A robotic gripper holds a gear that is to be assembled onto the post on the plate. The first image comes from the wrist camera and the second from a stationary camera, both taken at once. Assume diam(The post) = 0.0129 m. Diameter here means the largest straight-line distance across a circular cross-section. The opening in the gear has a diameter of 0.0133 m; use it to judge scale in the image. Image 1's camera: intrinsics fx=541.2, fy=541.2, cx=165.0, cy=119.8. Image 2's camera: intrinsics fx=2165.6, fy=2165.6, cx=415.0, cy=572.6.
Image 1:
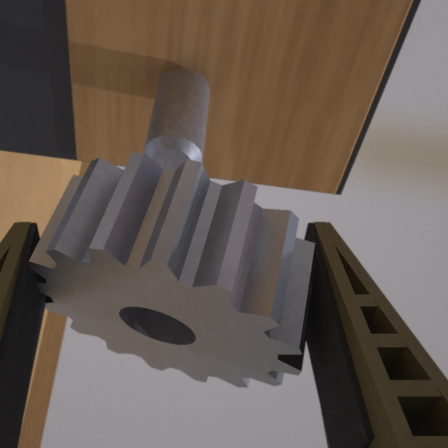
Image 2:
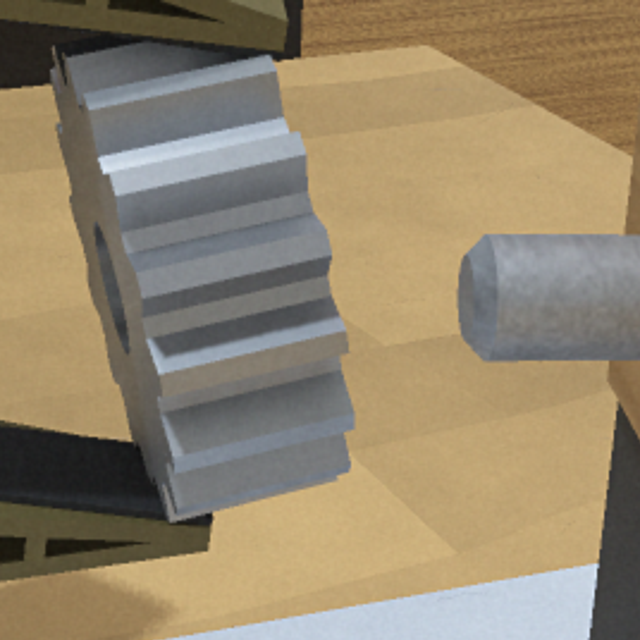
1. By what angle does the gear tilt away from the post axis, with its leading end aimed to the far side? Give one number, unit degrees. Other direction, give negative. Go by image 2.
4
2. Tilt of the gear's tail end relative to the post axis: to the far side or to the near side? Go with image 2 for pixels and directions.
Near side
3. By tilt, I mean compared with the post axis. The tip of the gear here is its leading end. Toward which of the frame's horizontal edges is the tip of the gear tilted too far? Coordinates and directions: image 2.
Toward the top edge
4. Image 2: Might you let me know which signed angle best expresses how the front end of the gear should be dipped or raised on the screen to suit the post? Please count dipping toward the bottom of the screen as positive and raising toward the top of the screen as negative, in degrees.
+13°
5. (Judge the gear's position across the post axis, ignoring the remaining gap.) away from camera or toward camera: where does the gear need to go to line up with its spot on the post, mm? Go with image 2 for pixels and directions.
away from camera, 1 mm
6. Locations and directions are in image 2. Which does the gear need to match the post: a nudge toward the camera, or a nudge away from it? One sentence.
It needs a nudge away from the camera.
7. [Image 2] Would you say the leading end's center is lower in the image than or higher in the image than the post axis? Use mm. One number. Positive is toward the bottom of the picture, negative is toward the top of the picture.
-5
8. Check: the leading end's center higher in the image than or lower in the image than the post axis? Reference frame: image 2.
Higher
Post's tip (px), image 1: x=171, y=163
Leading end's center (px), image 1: x=186, y=236
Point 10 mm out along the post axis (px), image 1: x=165, y=199
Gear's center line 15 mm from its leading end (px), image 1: x=161, y=312
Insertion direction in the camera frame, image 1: [0.12, -0.65, 0.75]
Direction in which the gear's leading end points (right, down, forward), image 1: [0.30, -0.72, 0.62]
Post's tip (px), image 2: x=465, y=298
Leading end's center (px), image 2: x=282, y=249
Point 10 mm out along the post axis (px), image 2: x=368, y=298
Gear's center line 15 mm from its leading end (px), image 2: x=135, y=282
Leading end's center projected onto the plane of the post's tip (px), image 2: x=467, y=249
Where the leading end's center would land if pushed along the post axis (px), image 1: x=194, y=163
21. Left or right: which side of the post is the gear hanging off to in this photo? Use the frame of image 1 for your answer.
right
